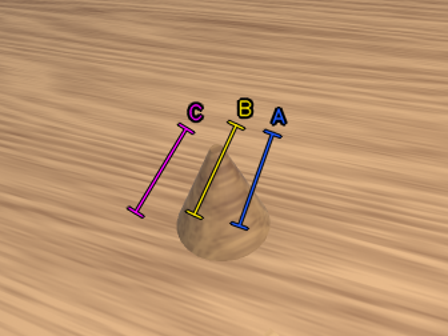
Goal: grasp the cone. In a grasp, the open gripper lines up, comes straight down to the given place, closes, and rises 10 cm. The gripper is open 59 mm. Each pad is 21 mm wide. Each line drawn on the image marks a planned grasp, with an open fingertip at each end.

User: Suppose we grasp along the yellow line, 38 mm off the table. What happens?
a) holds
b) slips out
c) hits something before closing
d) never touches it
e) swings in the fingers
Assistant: a
